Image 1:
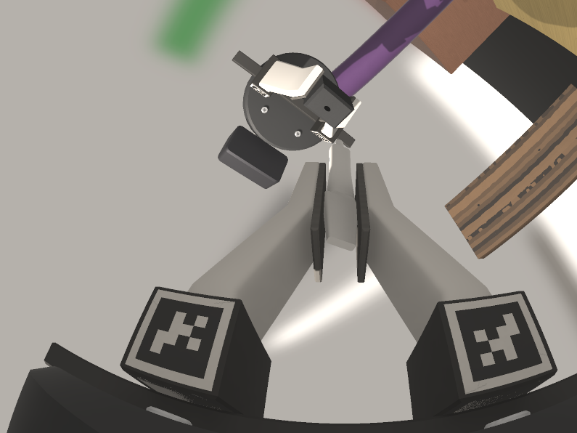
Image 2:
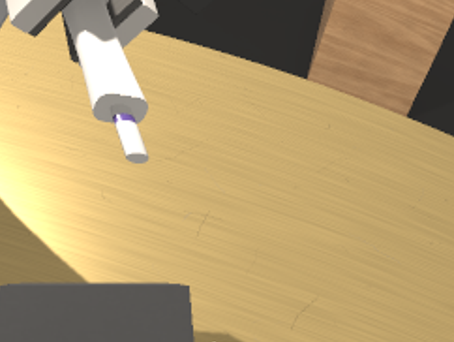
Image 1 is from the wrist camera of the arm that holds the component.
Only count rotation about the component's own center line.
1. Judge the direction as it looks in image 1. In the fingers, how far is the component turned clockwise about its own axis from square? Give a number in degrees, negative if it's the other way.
24
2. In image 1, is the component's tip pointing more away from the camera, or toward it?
away
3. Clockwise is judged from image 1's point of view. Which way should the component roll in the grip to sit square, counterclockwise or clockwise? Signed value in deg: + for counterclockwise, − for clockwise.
24
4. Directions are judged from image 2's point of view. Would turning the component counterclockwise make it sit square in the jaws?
no
